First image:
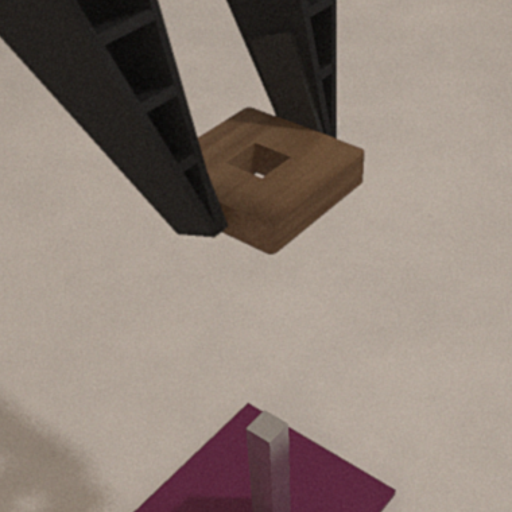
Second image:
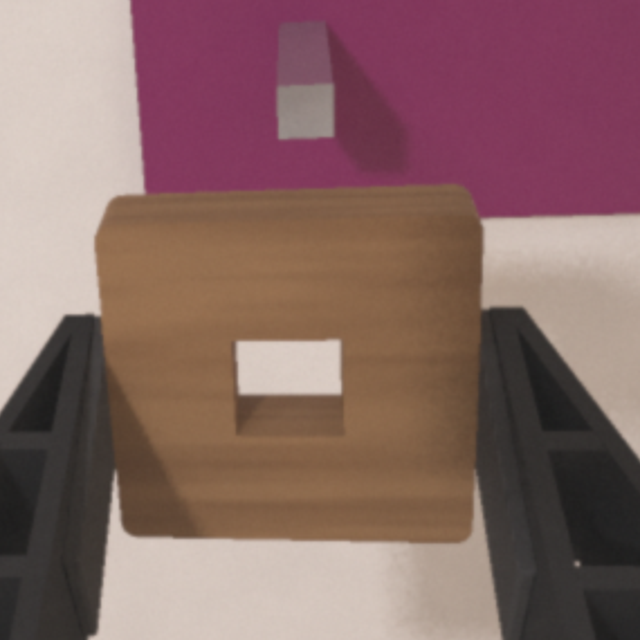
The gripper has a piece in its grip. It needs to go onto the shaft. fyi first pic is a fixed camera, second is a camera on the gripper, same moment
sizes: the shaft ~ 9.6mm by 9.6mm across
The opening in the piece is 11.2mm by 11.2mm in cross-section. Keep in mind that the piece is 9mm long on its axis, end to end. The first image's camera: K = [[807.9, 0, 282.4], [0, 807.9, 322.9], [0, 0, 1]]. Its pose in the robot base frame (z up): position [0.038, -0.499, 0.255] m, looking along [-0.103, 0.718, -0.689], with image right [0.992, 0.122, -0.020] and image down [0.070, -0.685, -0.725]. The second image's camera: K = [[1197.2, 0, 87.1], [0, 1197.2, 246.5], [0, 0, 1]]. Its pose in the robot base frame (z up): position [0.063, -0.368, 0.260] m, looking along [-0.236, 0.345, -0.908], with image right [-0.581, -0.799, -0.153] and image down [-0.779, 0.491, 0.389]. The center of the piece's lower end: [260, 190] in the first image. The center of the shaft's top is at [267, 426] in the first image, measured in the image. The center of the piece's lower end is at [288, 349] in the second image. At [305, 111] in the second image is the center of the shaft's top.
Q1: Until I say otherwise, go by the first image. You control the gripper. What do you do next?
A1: Move the piece 0.0013 m left and 0.0028 m towards the camera. Then guide it straight on.
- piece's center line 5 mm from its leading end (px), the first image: [259, 173]
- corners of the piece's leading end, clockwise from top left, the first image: [151, 200], [249, 135], [365, 181], [272, 257]
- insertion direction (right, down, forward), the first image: [0.02, 0.72, 0.69]
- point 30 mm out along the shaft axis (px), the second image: [307, 168]
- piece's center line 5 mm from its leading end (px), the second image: [288, 371]
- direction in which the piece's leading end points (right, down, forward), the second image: [0.15, -0.39, 0.91]
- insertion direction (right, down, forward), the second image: [0.15, -0.39, 0.91]
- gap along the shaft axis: 0.0875 m
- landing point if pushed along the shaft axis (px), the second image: [288, 117]
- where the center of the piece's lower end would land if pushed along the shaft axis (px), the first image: [270, 419]

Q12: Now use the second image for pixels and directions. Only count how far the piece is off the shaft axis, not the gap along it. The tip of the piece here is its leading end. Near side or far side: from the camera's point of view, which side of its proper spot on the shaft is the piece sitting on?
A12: Far side

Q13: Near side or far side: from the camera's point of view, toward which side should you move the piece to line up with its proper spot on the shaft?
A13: Near side
